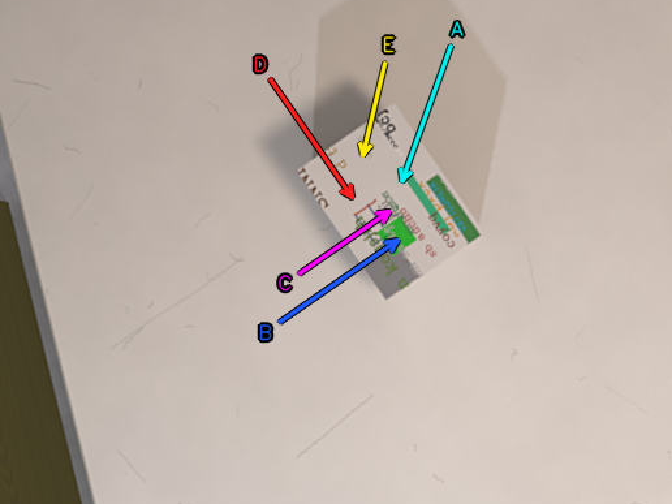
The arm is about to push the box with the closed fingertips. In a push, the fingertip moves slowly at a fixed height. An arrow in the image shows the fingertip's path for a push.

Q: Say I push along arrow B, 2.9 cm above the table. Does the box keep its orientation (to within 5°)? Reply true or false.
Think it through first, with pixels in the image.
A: The push goes from [280, 321] to [397, 240].
In the image, it goes mostly right.
The center of mass is at [392, 206].
The push's line passes below the center of mass.
Pushing right, below the center of mass, turns it counterclockwise.
Answer: false
